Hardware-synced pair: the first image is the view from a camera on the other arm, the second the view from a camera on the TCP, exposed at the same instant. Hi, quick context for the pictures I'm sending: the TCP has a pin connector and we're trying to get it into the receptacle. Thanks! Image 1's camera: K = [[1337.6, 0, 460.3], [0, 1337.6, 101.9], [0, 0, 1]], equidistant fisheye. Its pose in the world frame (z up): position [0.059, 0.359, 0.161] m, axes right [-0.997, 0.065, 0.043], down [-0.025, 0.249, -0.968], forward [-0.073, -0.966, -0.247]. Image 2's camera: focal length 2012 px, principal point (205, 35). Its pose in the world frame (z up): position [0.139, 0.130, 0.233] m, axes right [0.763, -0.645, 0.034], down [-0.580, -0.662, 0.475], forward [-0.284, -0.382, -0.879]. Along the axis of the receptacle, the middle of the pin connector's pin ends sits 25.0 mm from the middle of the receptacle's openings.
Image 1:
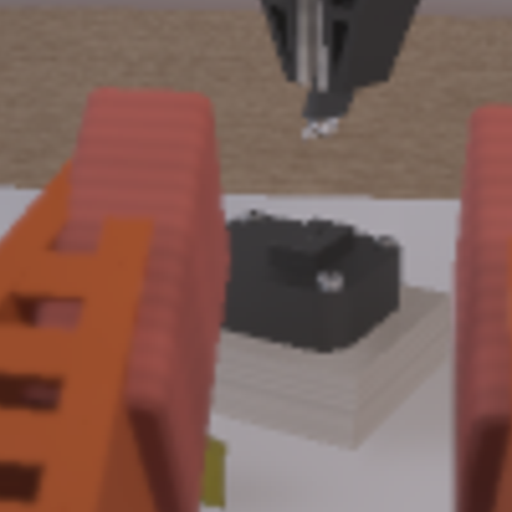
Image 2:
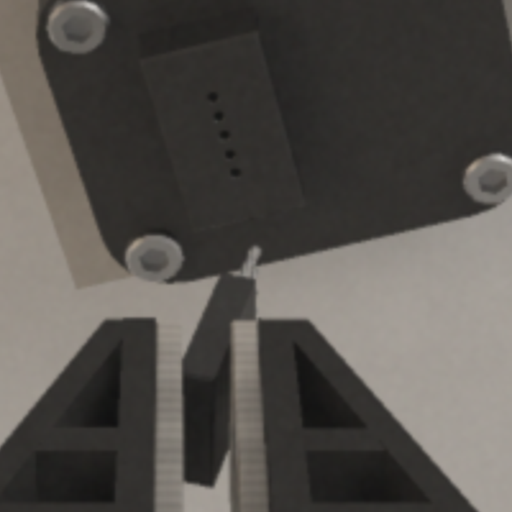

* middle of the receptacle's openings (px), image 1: (314, 234)
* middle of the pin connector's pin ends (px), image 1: (317, 137)
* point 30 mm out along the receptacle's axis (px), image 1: (315, 121)
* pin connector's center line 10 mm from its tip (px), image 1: (328, 102)
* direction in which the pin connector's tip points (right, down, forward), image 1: [-0.32, 0.87, 0.36]
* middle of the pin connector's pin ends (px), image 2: (254, 290)
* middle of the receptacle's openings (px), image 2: (224, 136)
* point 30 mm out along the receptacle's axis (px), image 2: (237, 295)
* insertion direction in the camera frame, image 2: [-0.03, -0.47, 0.88]
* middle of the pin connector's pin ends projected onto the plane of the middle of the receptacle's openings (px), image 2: (241, 159)
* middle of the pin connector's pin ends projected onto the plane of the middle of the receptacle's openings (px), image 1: (316, 229)
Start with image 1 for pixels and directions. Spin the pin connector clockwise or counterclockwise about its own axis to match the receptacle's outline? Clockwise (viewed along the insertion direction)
counterclockwise
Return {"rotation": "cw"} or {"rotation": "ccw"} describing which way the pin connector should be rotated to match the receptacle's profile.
{"rotation": "ccw"}
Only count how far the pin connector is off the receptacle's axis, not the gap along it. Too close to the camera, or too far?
Too far.
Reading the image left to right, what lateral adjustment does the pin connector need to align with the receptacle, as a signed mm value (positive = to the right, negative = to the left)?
-0.6 mm
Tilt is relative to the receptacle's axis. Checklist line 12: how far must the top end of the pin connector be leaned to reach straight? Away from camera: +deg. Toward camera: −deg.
10°
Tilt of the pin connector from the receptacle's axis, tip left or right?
left
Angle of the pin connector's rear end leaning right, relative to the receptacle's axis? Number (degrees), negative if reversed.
16
